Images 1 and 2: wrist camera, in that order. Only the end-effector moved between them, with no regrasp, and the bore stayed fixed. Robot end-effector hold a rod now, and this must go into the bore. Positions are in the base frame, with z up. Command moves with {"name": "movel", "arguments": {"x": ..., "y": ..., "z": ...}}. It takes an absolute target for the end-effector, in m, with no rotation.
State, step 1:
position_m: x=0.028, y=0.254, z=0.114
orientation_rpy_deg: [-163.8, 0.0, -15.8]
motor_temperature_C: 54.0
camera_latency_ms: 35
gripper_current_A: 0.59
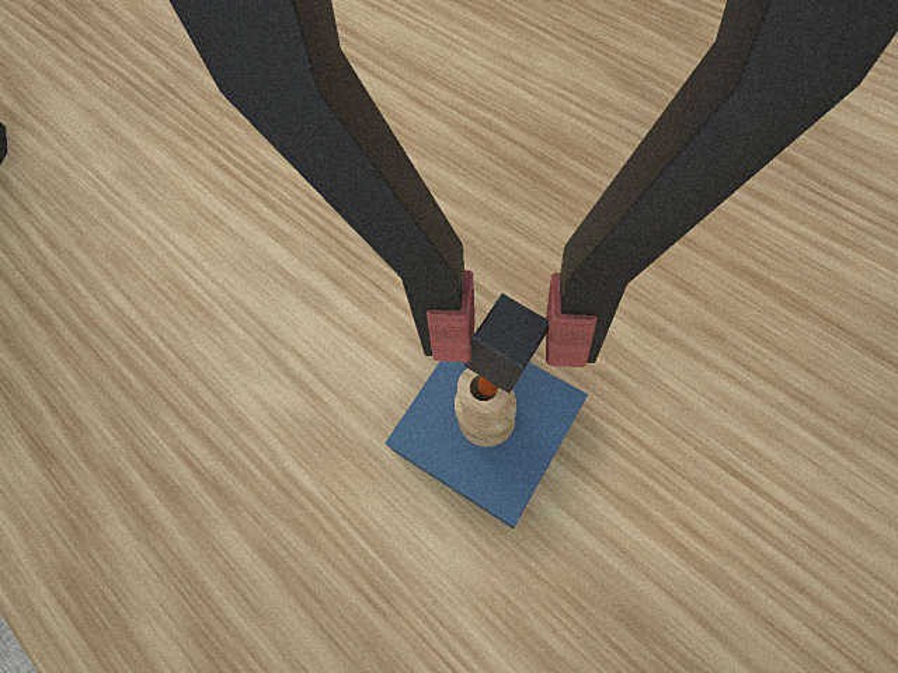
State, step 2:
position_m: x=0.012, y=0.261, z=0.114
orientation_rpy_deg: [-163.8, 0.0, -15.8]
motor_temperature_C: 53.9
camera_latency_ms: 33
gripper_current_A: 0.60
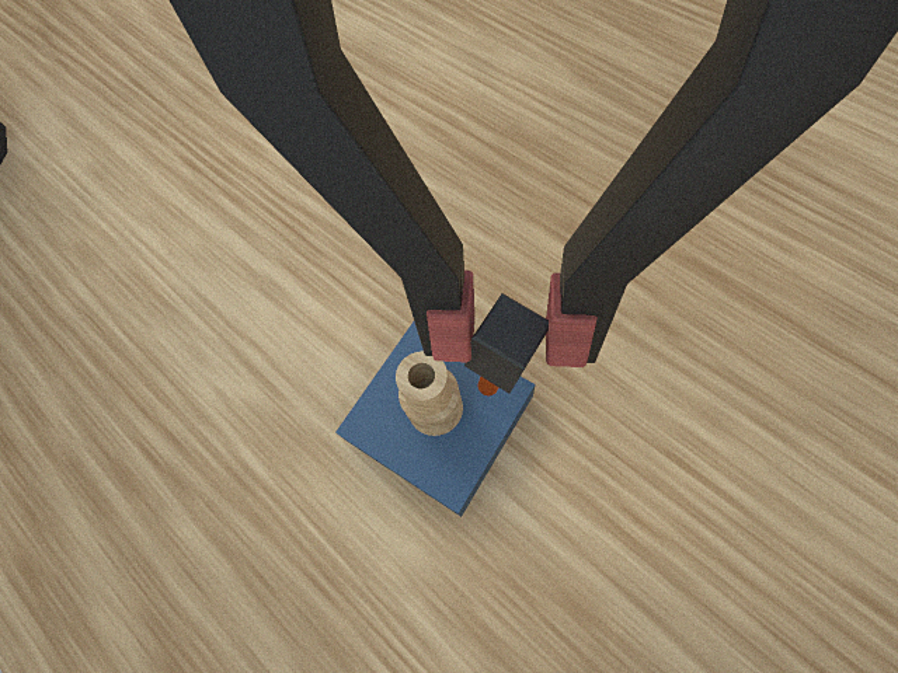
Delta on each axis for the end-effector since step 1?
x=-0.016, y=0.007, z=0.000
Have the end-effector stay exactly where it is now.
{"name": "movel", "arguments": {"x": 0.012, "y": 0.261, "z": 0.114}}
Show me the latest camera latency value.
33 ms
